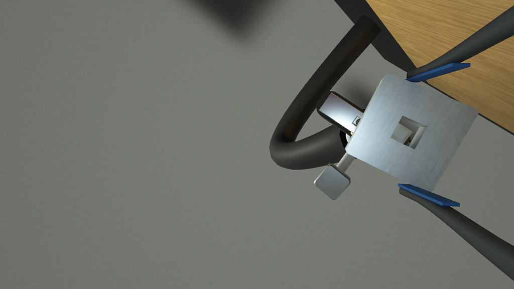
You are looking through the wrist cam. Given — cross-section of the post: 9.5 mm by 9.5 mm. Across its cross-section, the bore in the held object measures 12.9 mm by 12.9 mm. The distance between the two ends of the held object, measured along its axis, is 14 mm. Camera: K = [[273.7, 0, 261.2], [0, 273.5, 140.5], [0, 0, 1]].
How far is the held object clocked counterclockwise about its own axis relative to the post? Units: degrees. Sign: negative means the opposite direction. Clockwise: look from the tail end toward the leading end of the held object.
8.8

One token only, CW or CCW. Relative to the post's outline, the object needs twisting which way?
CW

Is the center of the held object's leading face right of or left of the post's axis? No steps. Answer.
left

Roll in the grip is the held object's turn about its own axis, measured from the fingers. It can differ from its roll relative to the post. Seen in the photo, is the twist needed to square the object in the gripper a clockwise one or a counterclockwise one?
It's a counterclockwise twist.

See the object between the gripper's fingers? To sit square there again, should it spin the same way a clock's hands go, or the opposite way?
It should spin the opposite way to a clock's hands, by 23.7°.

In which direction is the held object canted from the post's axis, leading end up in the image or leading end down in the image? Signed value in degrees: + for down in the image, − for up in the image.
-0.4

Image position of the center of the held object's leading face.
(402, 132)

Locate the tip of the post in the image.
(401, 133)

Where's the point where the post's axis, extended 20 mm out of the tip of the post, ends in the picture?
(409, 133)

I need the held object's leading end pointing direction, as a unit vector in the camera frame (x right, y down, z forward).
[0.26, -0.03, 0.97]

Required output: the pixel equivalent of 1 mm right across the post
1.9

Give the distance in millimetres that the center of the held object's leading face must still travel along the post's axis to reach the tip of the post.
Hard to tell from nearly end-on: roughly 5 to 24 mm. A side view would settle it.

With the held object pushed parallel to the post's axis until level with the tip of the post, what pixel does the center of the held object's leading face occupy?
(398, 132)

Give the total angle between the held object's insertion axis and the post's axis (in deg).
0.6°
